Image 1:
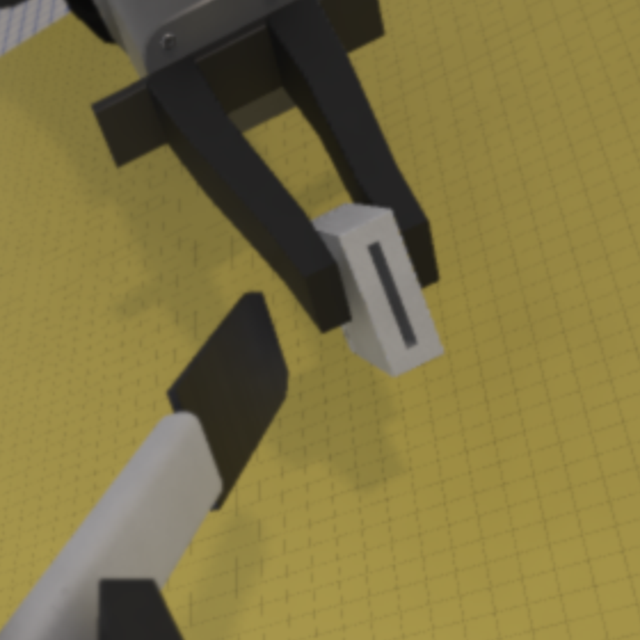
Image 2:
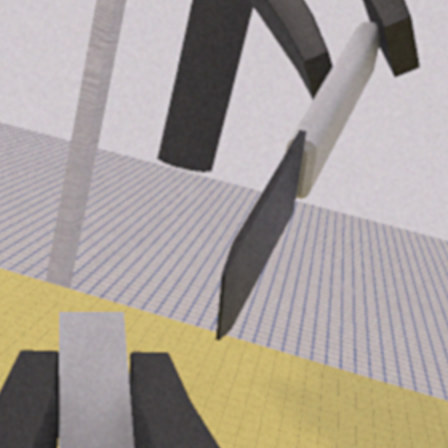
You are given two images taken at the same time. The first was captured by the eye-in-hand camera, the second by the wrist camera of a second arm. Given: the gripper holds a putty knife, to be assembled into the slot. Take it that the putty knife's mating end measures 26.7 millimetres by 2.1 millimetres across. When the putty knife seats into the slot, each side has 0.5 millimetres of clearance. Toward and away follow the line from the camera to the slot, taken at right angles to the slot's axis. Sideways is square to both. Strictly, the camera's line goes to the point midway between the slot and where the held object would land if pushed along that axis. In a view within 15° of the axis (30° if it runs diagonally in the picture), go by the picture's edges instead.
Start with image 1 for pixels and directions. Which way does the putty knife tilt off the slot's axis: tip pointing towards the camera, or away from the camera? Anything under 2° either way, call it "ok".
away
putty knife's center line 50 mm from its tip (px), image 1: (212,424)
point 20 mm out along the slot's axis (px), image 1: (418,305)
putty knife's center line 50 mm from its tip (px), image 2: (283,196)
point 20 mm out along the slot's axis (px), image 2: (86,304)

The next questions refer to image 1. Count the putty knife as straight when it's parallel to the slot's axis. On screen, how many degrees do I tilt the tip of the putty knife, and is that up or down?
23°, down

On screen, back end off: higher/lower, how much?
Lower, 23°
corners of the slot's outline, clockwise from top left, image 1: (366,246), (378,240), (418,344), (406,349)
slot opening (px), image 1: (393,295)

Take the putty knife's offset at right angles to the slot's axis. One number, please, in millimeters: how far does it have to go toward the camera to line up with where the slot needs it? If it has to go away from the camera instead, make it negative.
-24.4 mm

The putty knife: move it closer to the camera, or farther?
Farther
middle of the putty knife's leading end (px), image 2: (220,308)
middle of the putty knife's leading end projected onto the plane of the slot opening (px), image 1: (265,326)

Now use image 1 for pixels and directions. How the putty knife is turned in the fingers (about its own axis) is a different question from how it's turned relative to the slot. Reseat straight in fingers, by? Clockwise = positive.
+26°

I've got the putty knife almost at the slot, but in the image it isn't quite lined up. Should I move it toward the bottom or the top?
top
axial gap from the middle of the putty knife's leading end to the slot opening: 11.7 mm
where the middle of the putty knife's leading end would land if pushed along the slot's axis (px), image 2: (227,346)
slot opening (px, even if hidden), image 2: (88,367)

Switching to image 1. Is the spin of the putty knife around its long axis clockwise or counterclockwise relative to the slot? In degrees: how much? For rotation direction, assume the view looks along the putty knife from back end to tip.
clockwise, 5°

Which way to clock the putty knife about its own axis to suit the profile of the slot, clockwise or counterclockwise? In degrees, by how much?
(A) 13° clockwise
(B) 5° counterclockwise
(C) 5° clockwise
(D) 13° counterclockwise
B
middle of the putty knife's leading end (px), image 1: (274,333)
